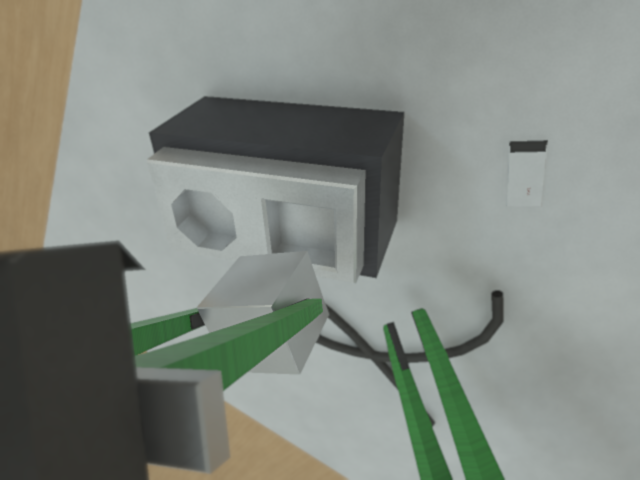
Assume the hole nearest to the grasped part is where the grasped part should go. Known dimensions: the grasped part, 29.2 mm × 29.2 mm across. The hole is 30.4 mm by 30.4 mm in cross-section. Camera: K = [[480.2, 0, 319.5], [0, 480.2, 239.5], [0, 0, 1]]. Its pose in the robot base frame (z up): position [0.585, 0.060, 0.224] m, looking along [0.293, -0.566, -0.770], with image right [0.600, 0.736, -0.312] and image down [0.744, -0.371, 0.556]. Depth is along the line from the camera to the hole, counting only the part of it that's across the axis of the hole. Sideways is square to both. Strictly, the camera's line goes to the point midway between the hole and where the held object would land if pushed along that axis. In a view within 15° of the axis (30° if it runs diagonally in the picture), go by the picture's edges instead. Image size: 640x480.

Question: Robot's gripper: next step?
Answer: Swing the grasped part's rear end 3 deg further from the camera, pivoting on its leading end. Roll it 16 deg clockwise, as seen from its rear end. Shift the grasped part 5 mm to the left. Then push it straight in.

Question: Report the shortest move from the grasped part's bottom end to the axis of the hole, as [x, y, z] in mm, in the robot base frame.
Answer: [-4.7, -1.7, 0.0]

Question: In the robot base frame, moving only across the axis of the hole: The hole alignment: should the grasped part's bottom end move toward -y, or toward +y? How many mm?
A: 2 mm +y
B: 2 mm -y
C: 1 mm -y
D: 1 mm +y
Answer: B

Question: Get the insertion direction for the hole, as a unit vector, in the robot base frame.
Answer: [0.00, 0.00, -1.00]
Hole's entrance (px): (299, 236)
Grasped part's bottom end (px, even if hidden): (284, 284)
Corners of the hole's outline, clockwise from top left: (264, 201), (332, 211), (334, 269), (270, 258)
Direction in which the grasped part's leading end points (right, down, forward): [0.32, -0.51, 0.80]
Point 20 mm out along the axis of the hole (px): (282, 263)
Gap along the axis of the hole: 29 mm
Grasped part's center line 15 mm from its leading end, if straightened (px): (269, 310)
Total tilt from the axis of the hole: 3 deg
